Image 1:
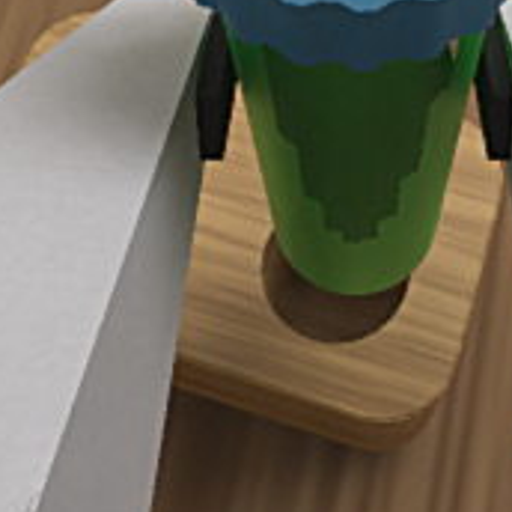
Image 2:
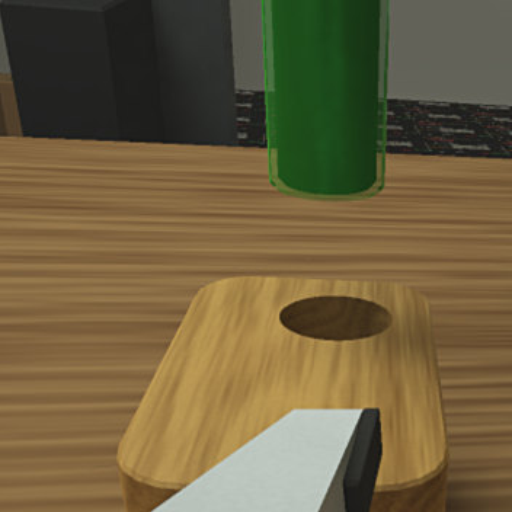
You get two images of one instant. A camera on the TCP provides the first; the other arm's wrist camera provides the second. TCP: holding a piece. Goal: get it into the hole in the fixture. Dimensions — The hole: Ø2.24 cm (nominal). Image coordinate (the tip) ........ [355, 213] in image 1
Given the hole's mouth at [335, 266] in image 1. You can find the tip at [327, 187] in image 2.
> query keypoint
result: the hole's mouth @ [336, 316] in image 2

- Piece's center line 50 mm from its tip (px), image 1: [355, 57]
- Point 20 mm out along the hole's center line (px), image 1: [333, 231]
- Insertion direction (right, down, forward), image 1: [0.00, 0.45, 0.90]
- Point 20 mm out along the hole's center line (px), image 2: [336, 219]
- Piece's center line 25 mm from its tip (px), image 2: [326, 41]
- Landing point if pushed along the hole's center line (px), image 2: [328, 311]
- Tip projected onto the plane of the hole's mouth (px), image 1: [355, 260]
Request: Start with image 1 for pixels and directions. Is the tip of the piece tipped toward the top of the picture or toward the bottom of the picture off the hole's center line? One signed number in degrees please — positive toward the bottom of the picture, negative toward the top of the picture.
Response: 0
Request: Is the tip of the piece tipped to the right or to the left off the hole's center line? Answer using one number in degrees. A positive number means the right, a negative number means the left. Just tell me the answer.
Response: 0
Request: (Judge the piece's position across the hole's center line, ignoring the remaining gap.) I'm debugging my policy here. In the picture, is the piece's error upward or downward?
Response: Upward
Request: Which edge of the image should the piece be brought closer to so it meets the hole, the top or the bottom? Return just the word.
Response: bottom
